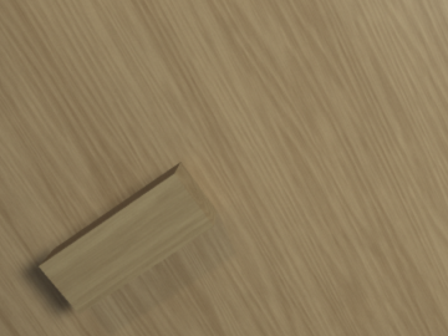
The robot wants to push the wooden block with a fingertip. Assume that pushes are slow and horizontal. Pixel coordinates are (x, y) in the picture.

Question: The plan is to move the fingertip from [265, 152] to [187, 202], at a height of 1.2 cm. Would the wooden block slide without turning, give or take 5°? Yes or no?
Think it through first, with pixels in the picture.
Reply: In the picture, it goes mostly left.
The center of mass is at [130, 238].
The push's line passes through the center of mass.
Pushing left, through the center of mass, slides it with almost no turn.
Answer: Yes
